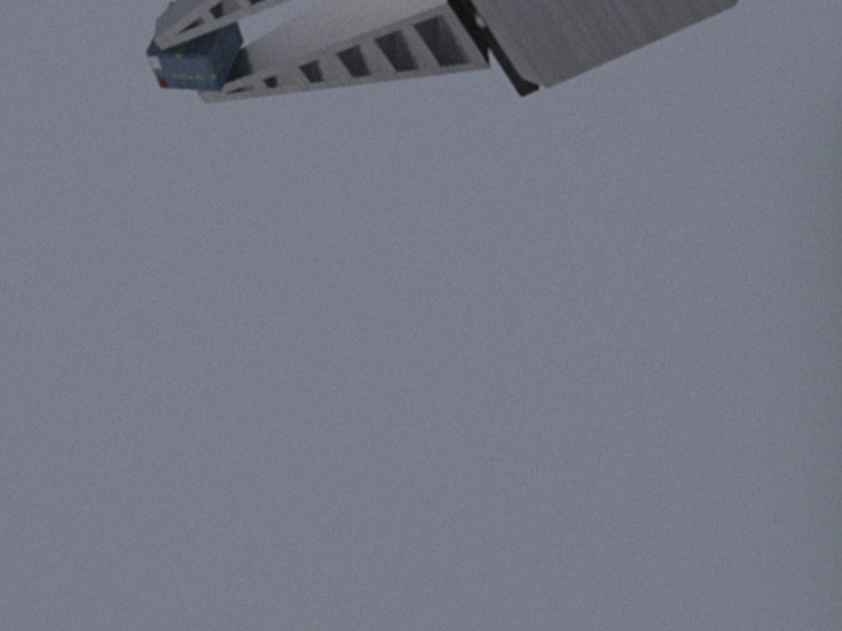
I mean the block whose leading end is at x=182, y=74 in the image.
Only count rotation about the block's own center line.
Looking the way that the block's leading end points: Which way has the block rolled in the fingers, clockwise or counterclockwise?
counterclockwise
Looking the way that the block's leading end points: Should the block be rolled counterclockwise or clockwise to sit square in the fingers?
clockwise
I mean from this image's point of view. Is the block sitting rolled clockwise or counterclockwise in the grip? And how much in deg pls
19.1° clockwise
